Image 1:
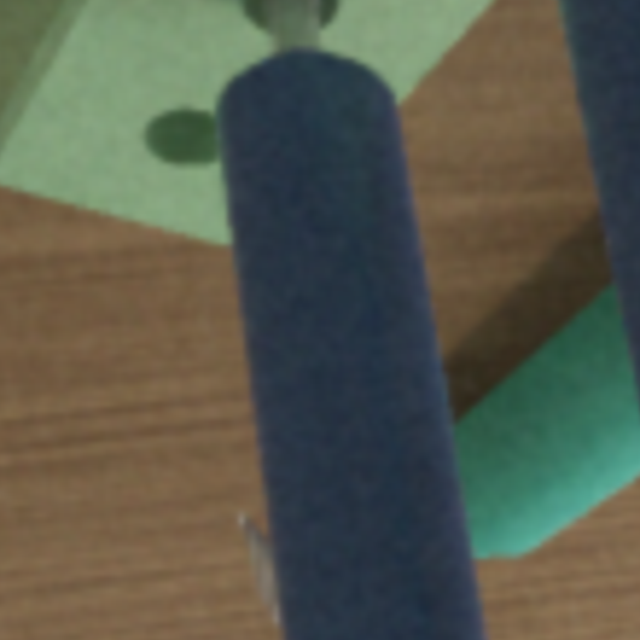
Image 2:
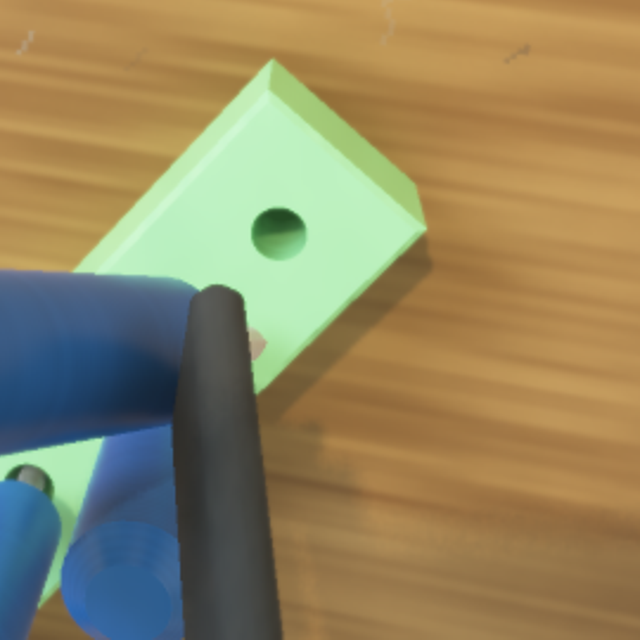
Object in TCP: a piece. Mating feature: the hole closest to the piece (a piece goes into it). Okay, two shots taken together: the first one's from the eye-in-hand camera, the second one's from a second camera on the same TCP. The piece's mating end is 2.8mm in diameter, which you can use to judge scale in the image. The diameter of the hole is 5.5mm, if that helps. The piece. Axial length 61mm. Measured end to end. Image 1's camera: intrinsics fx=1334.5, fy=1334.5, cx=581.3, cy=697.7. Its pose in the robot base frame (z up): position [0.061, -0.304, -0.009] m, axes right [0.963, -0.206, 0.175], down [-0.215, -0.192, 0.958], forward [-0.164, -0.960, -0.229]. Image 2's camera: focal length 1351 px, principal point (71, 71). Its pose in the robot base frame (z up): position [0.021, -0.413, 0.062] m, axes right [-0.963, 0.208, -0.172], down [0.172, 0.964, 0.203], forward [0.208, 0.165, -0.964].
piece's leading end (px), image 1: (242, 515)
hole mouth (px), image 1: (189, 138)
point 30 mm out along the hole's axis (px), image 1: (246, 594)
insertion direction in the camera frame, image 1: [-0.18, -0.96, 0.23]
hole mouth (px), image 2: (278, 234)
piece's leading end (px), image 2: (265, 342)
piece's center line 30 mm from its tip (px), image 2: (89, 354)
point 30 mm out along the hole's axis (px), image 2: (269, 359)
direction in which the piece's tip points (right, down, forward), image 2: [0.48, 0.15, 0.87]
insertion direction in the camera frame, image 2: [0.17, -0.20, 0.96]
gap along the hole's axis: 25.5 mm
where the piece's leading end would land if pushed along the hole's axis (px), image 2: (274, 239)
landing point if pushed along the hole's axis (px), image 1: (194, 131)
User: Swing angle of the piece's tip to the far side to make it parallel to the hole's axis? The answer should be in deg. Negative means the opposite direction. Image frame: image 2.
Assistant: -19
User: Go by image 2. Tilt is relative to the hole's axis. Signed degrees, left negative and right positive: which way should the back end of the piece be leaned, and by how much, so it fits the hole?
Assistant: +20°
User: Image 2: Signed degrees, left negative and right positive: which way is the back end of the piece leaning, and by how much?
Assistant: -20°
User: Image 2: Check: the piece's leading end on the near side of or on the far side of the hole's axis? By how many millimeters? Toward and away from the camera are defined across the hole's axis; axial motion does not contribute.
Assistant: far side, 0.6 mm
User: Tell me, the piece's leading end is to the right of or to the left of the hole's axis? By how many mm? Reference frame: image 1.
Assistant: right, 0.3 mm
